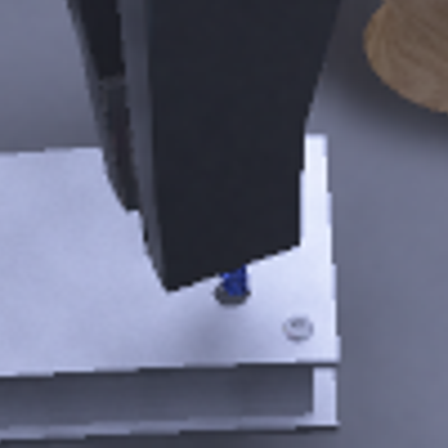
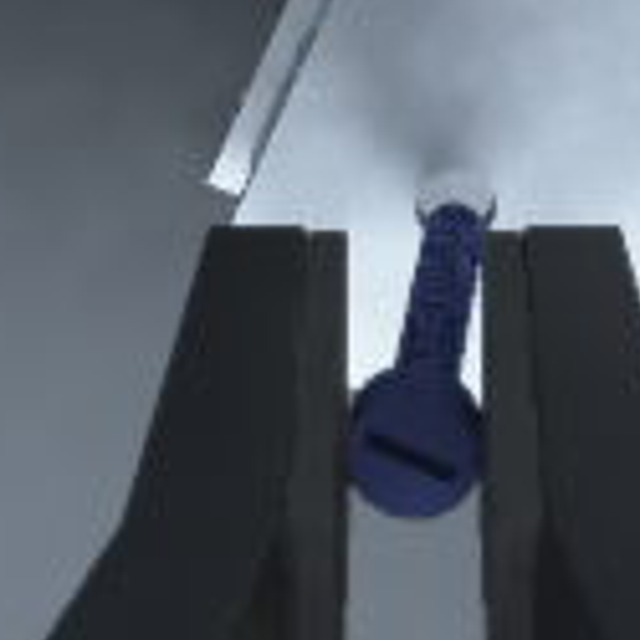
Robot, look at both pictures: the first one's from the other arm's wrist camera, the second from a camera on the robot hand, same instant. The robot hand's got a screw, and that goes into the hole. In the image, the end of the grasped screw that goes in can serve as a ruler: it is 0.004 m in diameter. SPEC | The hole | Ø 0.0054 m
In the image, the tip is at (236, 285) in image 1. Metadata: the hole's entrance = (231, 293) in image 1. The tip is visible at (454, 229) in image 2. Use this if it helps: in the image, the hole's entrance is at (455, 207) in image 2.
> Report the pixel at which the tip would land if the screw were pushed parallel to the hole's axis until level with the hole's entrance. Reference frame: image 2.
(454, 218)

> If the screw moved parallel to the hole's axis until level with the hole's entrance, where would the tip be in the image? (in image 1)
(237, 291)

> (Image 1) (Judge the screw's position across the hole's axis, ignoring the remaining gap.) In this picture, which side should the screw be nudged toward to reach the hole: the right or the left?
It should be nudged toward the left.

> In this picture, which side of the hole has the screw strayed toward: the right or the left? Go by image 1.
It has strayed toward the right.

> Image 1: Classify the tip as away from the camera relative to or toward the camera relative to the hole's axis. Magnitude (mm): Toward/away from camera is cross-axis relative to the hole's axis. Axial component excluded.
0 mm

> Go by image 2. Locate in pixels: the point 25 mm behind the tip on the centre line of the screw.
(414, 435)

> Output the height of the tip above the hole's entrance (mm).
1 mm

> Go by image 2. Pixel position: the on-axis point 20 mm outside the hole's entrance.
(461, 406)
